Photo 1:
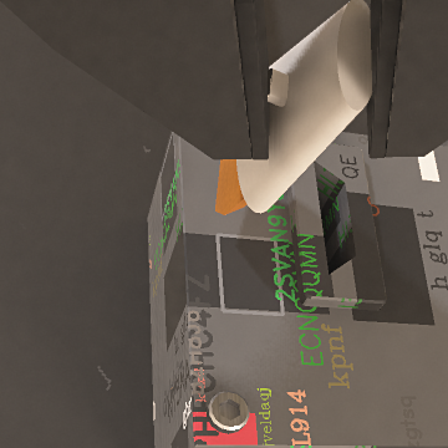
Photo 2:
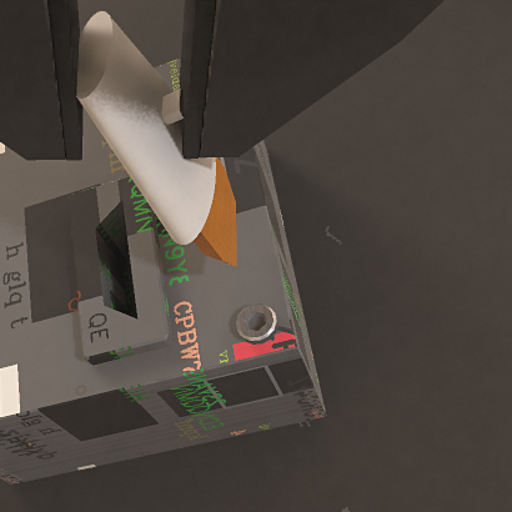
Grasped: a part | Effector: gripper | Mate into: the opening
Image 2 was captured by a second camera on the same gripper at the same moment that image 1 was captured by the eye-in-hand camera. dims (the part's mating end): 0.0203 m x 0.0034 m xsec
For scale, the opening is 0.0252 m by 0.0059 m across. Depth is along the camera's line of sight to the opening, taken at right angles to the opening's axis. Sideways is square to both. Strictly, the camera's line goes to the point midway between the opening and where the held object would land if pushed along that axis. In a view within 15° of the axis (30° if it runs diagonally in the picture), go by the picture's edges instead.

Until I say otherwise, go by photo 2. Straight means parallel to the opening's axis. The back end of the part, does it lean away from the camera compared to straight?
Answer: Yes

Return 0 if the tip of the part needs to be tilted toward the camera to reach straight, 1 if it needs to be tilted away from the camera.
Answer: 1

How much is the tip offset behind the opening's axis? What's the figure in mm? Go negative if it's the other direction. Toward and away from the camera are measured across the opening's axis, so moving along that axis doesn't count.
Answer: -10.5

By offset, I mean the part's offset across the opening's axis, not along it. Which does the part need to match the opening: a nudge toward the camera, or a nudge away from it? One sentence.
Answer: It needs a nudge away from the camera.

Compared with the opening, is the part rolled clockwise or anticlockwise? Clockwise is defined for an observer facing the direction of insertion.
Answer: clockwise

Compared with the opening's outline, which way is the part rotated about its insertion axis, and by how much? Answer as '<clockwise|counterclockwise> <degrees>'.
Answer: clockwise 6

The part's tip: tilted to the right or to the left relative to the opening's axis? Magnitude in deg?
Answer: 7 degrees right

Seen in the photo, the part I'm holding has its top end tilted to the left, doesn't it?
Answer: Yes

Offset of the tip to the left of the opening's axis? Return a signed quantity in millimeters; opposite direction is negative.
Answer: -19.2

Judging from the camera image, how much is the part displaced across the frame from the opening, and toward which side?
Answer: 19.2 mm toward the right
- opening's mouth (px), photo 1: (335, 217)
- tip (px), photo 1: (224, 177)
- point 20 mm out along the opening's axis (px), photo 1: (377, 148)
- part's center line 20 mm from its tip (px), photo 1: (279, 125)
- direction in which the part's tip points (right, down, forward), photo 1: [-0.50, 0.21, 0.84]
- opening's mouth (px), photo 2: (114, 261)
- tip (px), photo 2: (229, 236)
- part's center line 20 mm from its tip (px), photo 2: (171, 158)
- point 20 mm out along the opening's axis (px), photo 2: (70, 203)
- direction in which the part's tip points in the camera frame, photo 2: [0.54, 0.48, 0.69]
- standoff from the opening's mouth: 3.3 mm
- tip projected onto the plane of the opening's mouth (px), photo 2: (234, 245)
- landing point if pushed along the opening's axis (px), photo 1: (220, 188)
